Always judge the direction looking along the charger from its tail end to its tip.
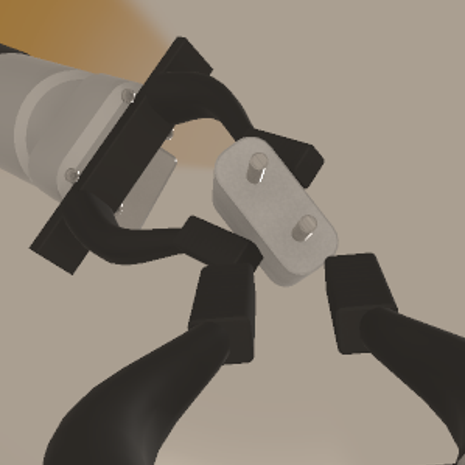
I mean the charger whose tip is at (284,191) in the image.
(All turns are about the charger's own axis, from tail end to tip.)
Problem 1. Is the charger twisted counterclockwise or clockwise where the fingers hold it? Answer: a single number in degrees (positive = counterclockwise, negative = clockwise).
20
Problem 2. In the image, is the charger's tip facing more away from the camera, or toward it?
Toward
